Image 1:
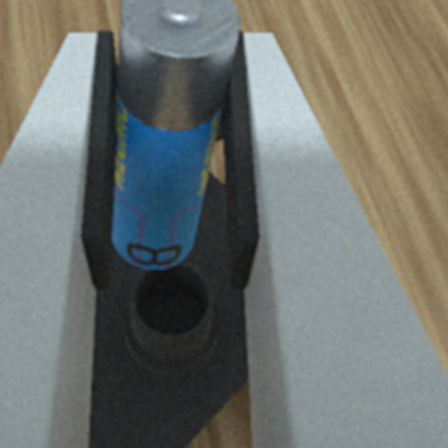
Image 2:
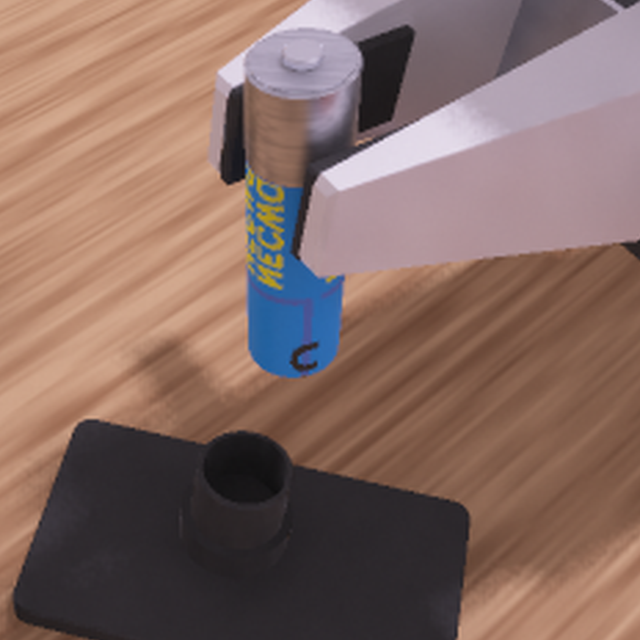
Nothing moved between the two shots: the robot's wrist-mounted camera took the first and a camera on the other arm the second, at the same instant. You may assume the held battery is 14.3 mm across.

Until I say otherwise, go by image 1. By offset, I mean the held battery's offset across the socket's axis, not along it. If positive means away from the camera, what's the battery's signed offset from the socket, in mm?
-1.9 mm

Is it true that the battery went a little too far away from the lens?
No

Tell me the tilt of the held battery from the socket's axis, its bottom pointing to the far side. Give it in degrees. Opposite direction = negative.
-5.3

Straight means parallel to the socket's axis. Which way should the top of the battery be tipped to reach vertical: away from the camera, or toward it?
toward

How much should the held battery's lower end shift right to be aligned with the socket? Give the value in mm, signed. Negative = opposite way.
3.3

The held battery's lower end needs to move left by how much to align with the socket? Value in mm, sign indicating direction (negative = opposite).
-3.3

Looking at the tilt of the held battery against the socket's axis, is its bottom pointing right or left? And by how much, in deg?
Left, 4.9°

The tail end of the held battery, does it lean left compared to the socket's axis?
No

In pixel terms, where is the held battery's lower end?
(153,233)

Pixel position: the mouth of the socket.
(171,298)

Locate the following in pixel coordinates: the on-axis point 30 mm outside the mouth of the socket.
(171,239)

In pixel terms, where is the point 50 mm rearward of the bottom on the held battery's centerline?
(180,12)

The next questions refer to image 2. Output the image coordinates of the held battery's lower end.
(293,345)

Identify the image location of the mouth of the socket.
(245,468)

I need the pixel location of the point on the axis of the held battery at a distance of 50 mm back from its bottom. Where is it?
(302,59)

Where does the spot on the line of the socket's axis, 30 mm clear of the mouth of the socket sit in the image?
(265,363)

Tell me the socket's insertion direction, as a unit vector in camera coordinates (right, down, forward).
[-0.03, 0.54, 0.84]

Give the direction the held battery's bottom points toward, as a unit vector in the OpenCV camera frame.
[0.10, 0.55, 0.83]

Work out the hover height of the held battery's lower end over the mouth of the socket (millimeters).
36.6 mm

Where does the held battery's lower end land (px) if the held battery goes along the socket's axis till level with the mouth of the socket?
(263,476)

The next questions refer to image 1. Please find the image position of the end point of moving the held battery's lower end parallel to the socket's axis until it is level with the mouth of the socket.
(156,307)

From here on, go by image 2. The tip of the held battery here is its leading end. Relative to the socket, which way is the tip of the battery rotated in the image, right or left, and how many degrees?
Right, 7.3 degrees

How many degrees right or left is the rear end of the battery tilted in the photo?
7.3° left.
